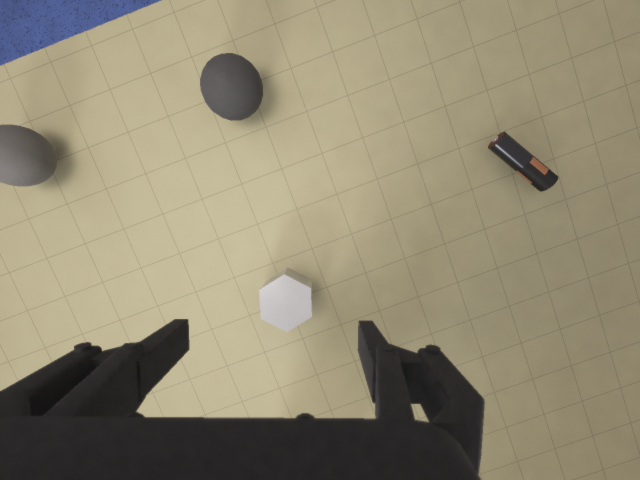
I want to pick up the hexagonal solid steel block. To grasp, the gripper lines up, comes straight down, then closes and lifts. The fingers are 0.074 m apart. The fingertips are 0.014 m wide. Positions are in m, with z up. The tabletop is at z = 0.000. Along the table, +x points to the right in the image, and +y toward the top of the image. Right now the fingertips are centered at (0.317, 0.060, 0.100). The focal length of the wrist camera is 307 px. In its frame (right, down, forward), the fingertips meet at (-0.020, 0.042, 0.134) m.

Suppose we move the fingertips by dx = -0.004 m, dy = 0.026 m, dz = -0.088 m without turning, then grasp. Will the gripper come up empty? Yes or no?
Yes
